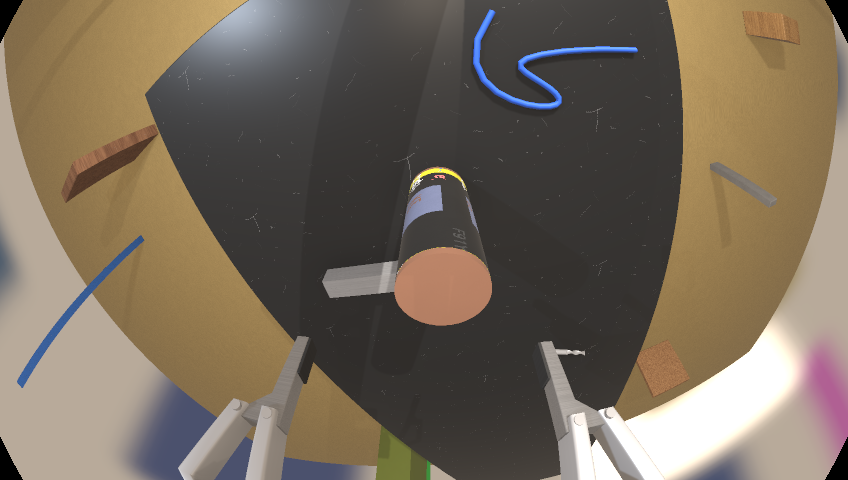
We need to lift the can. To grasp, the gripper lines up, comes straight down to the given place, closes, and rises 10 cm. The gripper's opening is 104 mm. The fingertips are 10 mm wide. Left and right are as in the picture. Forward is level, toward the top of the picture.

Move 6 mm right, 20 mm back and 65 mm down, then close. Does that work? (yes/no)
no

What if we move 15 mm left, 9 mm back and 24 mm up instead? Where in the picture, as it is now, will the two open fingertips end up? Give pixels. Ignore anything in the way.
(278, 390) and (508, 404)

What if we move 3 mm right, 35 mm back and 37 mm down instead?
(349, 332) and (511, 335)

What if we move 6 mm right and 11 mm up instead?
(321, 364) and (552, 366)

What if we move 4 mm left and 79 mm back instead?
(341, 411) and (496, 416)

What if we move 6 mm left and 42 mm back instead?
(324, 385) and (505, 391)

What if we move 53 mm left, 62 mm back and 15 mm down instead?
(275, 372) and (422, 388)

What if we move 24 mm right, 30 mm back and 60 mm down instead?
(383, 304) and (533, 304)

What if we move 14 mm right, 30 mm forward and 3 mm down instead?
(329, 295) and (579, 297)
